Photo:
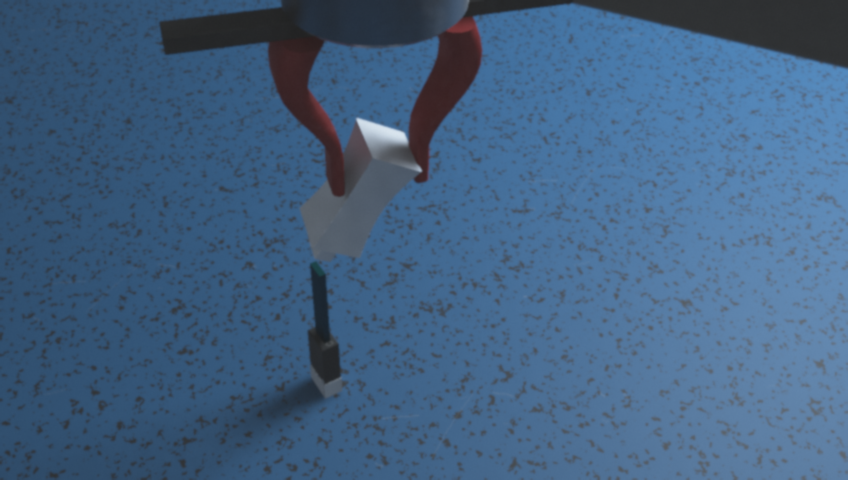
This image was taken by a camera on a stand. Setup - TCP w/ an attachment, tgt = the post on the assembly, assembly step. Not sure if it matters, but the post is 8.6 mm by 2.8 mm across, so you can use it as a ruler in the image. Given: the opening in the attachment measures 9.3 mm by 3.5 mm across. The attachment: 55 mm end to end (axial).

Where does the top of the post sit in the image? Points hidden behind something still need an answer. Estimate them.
(317, 268)
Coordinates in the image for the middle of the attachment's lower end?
(318, 248)
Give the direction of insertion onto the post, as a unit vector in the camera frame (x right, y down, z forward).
[-0.02, 0.73, 0.68]
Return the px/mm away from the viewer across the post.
1.7
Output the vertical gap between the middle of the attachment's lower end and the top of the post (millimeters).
14 mm
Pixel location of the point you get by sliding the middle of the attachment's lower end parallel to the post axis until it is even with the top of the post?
(320, 273)
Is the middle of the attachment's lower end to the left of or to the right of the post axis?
Right
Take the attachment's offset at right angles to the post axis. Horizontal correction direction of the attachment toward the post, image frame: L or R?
L
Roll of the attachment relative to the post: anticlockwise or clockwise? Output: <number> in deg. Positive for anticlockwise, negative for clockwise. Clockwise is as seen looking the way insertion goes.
-12.7
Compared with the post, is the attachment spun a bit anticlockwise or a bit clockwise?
clockwise
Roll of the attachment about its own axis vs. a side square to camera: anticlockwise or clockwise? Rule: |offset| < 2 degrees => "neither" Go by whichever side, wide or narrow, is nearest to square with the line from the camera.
Anticlockwise
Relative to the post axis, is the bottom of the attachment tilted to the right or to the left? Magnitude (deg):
Left, 30.5 degrees
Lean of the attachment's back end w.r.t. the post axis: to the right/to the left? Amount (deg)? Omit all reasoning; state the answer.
Right, 30.5 degrees
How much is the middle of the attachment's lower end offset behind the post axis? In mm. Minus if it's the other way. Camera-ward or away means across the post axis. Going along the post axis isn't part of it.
-3
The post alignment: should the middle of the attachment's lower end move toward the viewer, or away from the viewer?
Away
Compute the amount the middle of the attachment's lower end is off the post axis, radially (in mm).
3 mm
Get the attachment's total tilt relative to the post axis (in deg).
30.6 degrees
